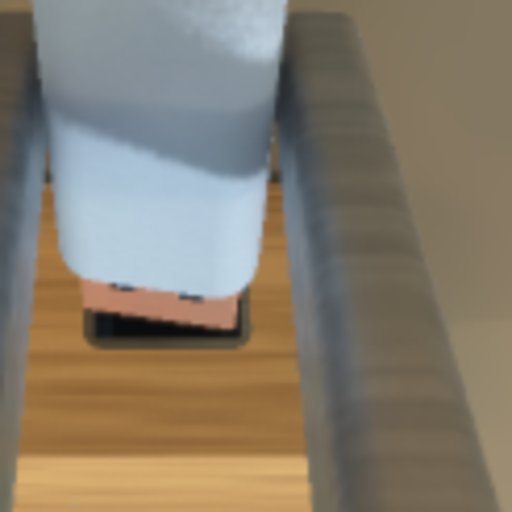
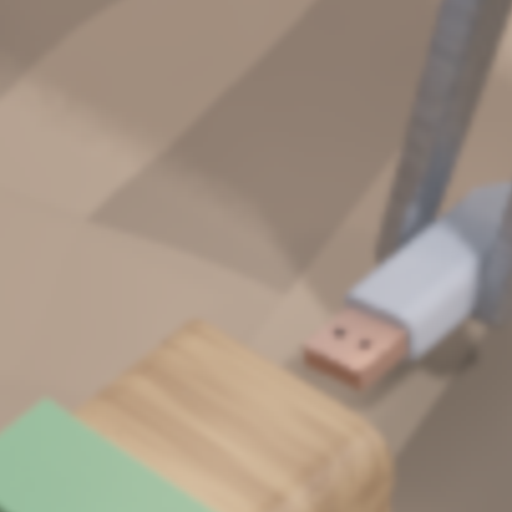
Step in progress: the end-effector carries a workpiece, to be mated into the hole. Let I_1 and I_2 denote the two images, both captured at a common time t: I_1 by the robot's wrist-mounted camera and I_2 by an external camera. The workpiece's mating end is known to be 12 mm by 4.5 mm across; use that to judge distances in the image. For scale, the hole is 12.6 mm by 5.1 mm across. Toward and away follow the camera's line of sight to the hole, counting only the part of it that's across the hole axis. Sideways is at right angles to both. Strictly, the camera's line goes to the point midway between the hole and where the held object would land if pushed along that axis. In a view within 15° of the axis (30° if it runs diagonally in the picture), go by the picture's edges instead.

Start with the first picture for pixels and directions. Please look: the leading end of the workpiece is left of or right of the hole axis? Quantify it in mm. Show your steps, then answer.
Tip at (162, 292), hole at (167, 310)
Gap along the axis ≈ 12.0 mm
Pushed straight in, it lands at (162, 349)
Its miss has a component of 4.9 px left
Scale that way ≈ 11.75 px/mm
Offset = 4.9 / 11.75 = 0.4 mm
Final answer: Left, 0.4 mm
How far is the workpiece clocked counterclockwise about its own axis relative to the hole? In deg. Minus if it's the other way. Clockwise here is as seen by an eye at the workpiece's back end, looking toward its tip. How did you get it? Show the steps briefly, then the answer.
Across its tip, its midline runs from (87, 282) to (237, 303)
Matched to the hole, that would run from (86, 292) to (238, 292)
So it's rolled about 9° clockwise
Final answer: -9
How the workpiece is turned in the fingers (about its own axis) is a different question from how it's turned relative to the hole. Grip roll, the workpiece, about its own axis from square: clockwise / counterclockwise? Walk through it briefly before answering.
Across its tip, its midline runs from (87, 282) to (237, 303)
Square in the fingers, that would run from (86, 292) to (238, 292)
So it's rolled about 9° clockwise
Final answer: Clockwise
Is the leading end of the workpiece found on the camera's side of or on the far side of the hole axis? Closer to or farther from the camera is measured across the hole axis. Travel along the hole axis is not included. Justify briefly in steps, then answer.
The first picture: tip at (162, 292), hole at (167, 310)
The second picture: tip at (331, 368), hole at (284, 425)
Let g be the gap along the axis, d the offset away from the first picture's camera, and s the offset to the right in the first picture
s ≈ -0.4 mm
In the first picture it looks 1.4 mm out along the axis: 0.38 g + 0.93 d = 1.4
In the second picture it looks 11.6 mm out along the axis: 0.85 g - 0.45 d + 0.28 s = 11.6
Solving: g = 12.0 mm, d = -3.4 mm
Final answer: Camera's side
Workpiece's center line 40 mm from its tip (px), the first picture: (162, 30)
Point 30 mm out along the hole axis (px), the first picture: (168, 147)
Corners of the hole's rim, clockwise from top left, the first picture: (94, 282), (240, 282), (241, 339), (93, 339)
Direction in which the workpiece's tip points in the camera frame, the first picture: [0.00, 0.61, 0.79]
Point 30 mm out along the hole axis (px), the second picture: (402, 326)
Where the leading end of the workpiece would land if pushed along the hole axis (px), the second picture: (282, 409)
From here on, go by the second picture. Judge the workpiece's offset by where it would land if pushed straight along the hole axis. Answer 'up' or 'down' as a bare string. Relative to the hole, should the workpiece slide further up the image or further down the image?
down
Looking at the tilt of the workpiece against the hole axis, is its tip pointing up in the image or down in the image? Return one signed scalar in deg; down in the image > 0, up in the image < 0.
0
